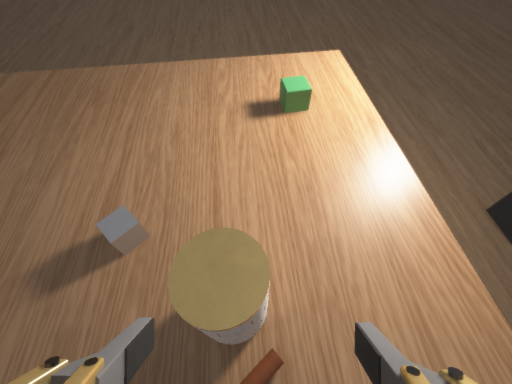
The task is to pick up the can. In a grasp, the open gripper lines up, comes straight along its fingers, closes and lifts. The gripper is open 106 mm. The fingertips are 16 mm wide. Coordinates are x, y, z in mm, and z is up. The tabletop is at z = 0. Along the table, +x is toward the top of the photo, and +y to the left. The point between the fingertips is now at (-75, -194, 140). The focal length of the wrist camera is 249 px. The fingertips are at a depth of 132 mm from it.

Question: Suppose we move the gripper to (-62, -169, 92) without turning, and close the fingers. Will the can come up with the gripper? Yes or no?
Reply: No

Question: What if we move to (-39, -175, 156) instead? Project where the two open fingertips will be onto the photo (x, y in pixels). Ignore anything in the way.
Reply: (124, 256) and (312, 259)

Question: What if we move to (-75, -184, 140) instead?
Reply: (134, 332) and (334, 337)
